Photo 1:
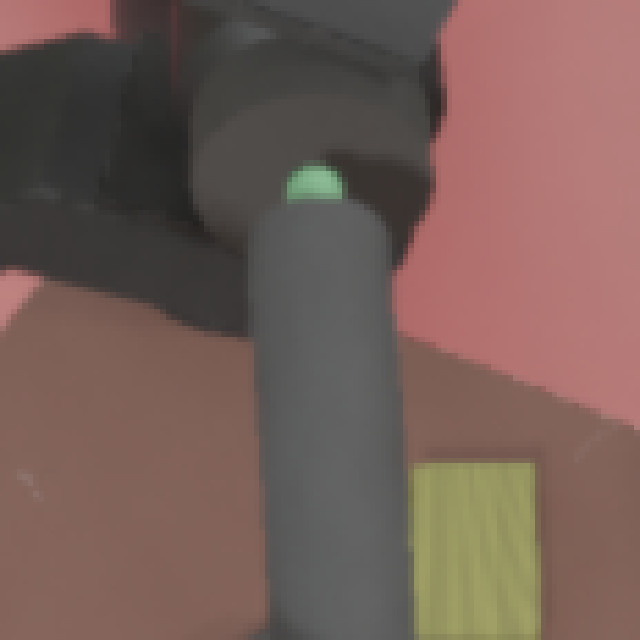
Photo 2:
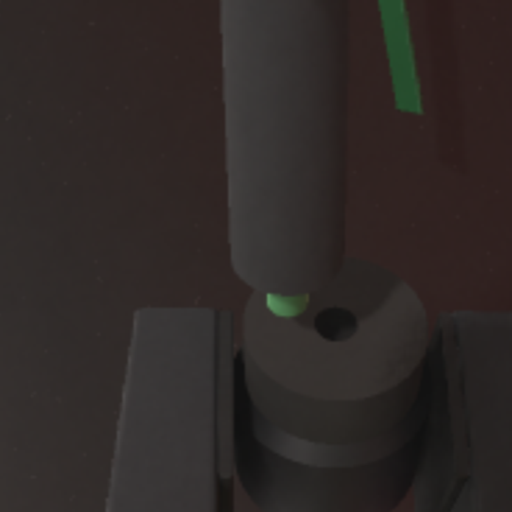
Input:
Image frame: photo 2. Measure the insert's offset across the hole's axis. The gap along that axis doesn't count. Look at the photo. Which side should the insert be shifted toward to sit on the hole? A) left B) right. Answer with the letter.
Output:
B
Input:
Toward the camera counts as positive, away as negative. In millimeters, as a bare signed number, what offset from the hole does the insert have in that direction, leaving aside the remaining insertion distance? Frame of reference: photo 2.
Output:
2
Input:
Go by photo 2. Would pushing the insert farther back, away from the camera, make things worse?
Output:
No
